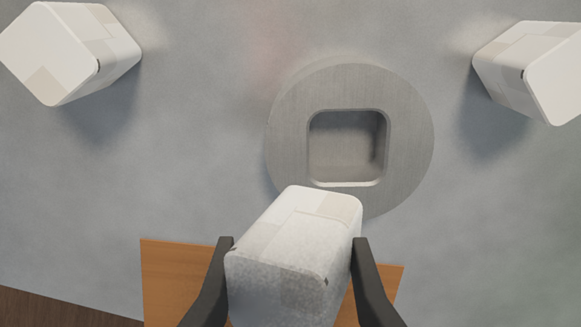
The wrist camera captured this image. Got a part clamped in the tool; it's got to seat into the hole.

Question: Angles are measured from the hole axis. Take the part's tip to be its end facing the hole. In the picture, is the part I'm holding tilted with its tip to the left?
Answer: No
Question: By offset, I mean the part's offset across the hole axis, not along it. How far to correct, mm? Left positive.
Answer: -18.0 mm
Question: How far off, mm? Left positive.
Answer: 18.0 mm
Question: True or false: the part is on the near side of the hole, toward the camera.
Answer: False
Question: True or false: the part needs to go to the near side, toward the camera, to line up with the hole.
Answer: True
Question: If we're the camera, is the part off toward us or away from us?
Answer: away from us
